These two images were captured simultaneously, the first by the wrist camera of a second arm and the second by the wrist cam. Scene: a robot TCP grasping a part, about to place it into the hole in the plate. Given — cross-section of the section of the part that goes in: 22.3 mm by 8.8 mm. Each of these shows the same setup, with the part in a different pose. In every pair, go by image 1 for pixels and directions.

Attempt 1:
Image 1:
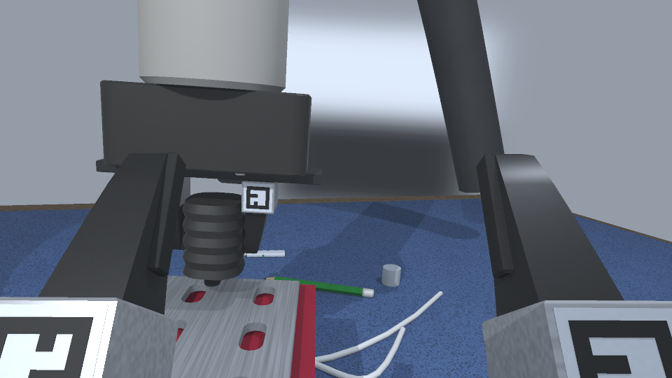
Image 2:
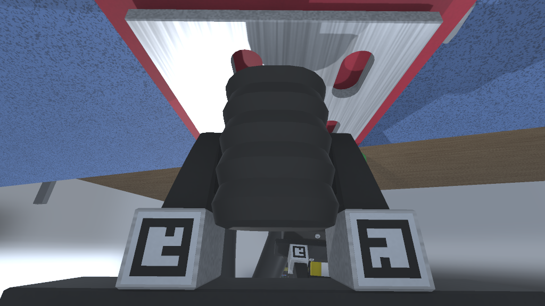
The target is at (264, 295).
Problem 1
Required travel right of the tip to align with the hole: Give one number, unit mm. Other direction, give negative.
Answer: 28

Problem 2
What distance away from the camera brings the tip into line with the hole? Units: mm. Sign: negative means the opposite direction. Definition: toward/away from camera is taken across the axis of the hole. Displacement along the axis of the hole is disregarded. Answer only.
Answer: -8

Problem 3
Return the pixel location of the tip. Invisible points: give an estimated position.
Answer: (214, 278)

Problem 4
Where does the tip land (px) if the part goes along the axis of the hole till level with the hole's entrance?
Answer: (215, 291)

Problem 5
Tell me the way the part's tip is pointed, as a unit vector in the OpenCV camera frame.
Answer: [-0.07, 0.98, 0.21]

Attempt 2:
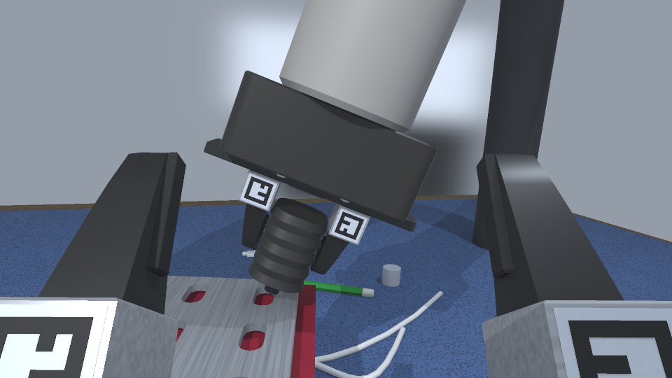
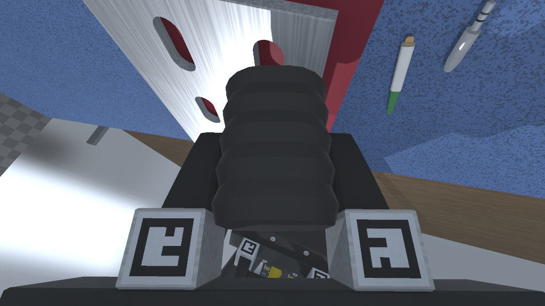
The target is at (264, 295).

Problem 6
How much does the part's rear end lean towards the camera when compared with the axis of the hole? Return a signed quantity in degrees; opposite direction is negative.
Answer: 2.6

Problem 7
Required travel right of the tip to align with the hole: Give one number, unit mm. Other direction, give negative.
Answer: -5

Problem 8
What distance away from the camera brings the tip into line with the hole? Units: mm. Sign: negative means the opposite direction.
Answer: 2

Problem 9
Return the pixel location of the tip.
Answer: (272, 285)

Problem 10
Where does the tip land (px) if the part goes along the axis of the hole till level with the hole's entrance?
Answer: (272, 296)

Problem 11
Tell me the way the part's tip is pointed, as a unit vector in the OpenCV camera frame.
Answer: [-0.37, 0.91, 0.20]

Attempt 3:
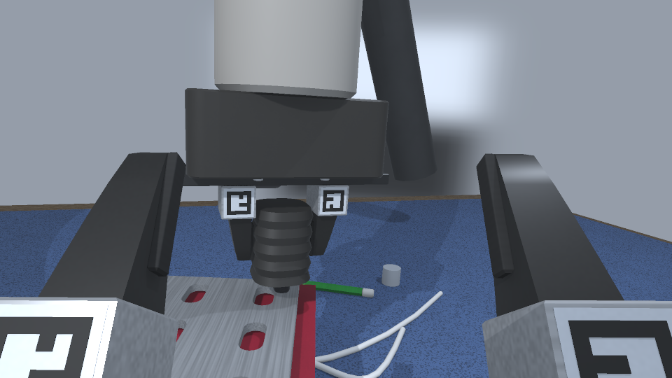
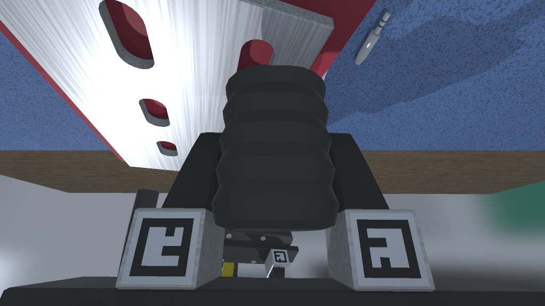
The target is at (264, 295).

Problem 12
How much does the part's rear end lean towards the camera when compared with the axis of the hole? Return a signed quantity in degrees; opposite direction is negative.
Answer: 0.0

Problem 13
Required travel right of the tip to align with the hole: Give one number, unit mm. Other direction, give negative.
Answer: -8

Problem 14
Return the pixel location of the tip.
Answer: (279, 285)

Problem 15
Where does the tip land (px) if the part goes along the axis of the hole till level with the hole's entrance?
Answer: (279, 295)

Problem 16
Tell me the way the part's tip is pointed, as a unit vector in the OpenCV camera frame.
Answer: [-0.06, 0.98, 0.21]

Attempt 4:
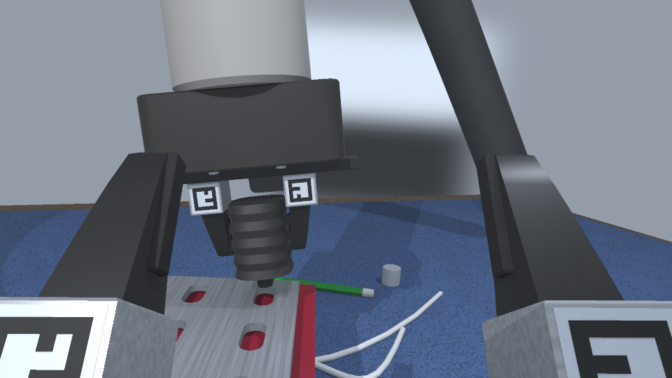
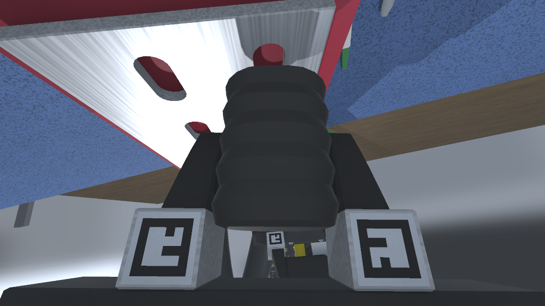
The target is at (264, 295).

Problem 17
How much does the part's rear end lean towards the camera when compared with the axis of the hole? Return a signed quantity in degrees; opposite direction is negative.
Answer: -4.8

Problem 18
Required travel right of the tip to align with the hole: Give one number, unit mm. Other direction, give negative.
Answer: -1

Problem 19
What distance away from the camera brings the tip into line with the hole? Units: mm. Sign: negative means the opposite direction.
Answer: 0

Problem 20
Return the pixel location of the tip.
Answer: (266, 281)

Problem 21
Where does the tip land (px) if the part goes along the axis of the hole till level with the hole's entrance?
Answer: (266, 295)

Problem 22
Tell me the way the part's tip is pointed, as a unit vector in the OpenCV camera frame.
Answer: [0.09, 0.99, 0.15]

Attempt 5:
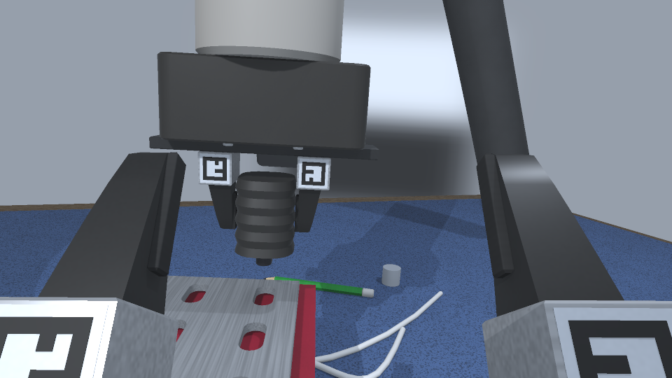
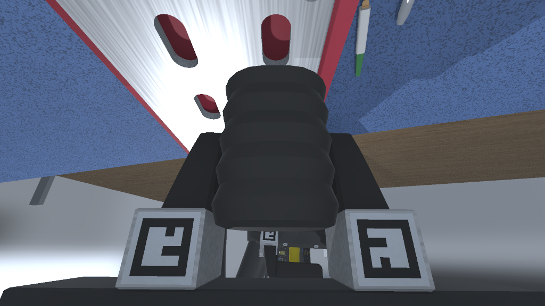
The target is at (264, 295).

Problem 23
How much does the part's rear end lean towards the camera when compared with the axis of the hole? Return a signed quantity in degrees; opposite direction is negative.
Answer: 0.0

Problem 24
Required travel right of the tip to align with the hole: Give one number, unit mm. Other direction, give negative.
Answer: 0

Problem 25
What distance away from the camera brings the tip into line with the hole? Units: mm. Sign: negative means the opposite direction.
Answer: 0

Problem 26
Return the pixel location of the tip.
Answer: (265, 259)

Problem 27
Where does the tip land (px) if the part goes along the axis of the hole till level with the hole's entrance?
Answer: (264, 295)

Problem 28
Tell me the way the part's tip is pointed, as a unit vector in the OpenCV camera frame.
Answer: [-0.06, 0.98, 0.21]
